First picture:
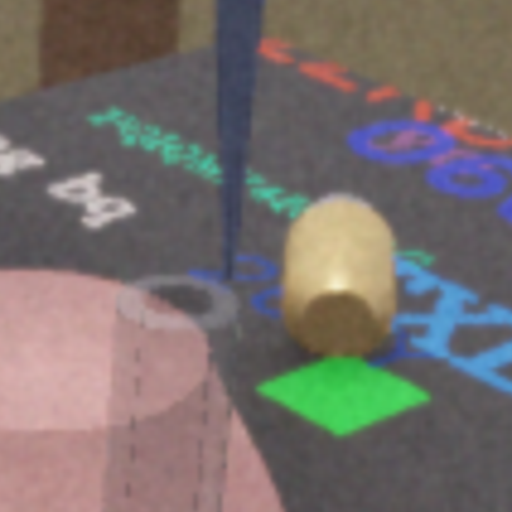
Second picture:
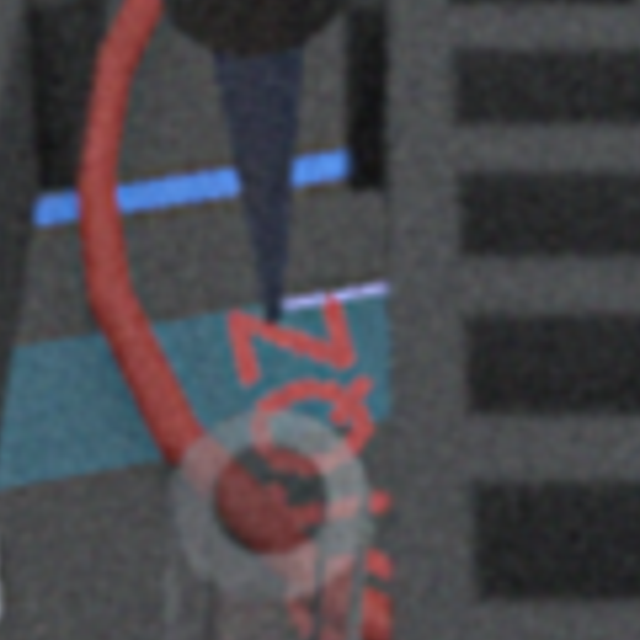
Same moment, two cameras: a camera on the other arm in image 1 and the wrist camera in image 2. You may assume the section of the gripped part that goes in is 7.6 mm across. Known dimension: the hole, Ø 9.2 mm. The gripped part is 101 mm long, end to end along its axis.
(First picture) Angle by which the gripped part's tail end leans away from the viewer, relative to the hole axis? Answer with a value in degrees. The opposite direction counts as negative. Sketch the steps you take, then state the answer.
If it were straight, the gripped part would be seen about 65° from end-on
It's seen about 75° from end-on
Its tail end leans 75 - 65 = 10° away from the viewer, so its bottom points toward the viewer
Answer: 10
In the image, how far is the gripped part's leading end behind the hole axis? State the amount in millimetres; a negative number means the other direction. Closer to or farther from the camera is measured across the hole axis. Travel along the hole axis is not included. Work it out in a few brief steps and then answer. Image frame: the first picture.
The first picture: bottom at (228, 278), hole at (178, 300)
The second picture: bottom at (272, 316), hole at (270, 498)
Let g be the gap along the axis, d the offset away from the first picture's camera, and s the offset to the right in the first picture
s ≈ 5.9 mm
In the first picture it looks 3.1 mm out along the axis: 0.9 g + 0.44 d = 3.1
In the second picture it looks 12.9 mm out along the axis: 0.54 g - 0.72 d + 0.44 s = 12.9
Solving: g = 7.6 mm, d = -8.6 mm
Answer: -8.6
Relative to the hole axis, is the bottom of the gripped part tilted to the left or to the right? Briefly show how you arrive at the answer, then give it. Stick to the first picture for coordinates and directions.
Bottom at (228, 278)
30 mm back along its center line: (238, 31)
If it were straight, that would be at (249, 43)
The difference has a component of 11.9 px to the left
At about 8.62 px/mm, that's 11.9 / 8.62 = 1.4 mm
Its tail end leans asin(1.4 / 30) = 3° that way, so its bottom points to the right
Answer: Right
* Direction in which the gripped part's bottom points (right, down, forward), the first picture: [-0.02, 0.94, 0.33]
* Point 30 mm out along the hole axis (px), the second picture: (284, 243)
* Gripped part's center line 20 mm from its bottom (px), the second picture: (265, 185)
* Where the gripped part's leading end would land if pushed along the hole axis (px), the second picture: (269, 377)
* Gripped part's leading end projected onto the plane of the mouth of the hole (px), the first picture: (223, 335)
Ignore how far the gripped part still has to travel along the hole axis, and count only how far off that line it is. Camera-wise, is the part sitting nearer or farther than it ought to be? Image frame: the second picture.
farther
